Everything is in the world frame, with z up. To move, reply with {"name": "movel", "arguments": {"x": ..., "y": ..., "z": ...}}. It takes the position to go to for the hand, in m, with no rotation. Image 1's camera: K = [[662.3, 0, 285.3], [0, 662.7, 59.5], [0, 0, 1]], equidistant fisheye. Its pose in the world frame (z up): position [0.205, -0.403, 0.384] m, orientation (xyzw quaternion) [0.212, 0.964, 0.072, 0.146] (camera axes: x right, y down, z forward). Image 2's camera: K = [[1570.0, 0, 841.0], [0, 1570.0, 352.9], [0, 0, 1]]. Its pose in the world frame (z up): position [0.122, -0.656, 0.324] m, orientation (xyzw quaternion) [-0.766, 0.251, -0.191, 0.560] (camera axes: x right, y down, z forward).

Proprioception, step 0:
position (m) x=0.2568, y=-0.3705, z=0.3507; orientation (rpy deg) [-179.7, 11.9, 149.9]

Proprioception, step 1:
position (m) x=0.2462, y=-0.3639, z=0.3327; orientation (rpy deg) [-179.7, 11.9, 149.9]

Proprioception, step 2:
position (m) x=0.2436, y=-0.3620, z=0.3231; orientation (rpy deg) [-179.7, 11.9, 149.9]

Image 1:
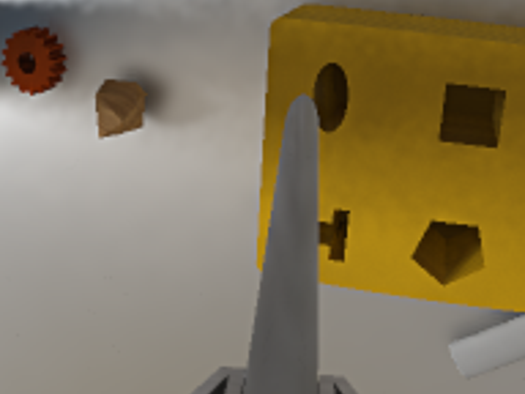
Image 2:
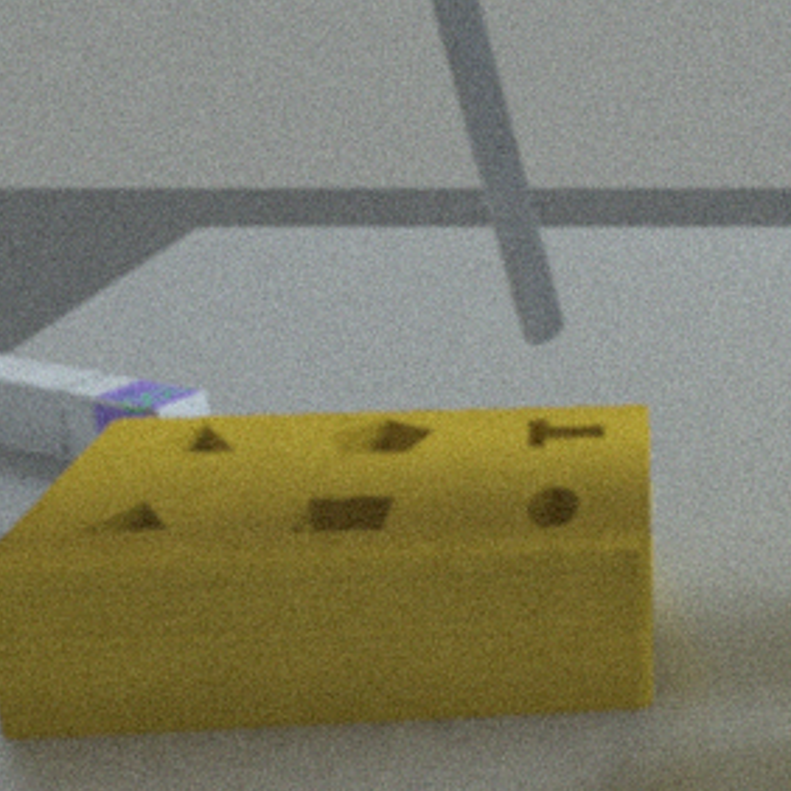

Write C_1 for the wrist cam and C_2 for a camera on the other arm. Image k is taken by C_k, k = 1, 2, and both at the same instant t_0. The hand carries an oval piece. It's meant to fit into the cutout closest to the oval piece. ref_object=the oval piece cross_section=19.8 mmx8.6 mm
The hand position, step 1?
x=0.2462, y=-0.3639, z=0.3327
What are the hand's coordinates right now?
x=0.2436, y=-0.3620, z=0.3231
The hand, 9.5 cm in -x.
{"name": "movel", "arguments": {"x": 0.1486, "y": -0.3620, "z": 0.3231}}
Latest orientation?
[-179.7, 11.9, 149.9]
